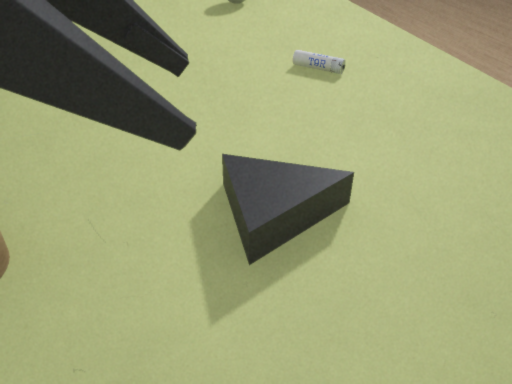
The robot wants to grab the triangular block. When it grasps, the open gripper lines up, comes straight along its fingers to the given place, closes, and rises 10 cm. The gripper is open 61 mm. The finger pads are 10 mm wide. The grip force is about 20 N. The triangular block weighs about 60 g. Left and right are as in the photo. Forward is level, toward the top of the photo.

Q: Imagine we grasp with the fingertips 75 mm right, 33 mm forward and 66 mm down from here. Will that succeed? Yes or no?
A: No

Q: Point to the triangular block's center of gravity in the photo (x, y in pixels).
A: (274, 199)
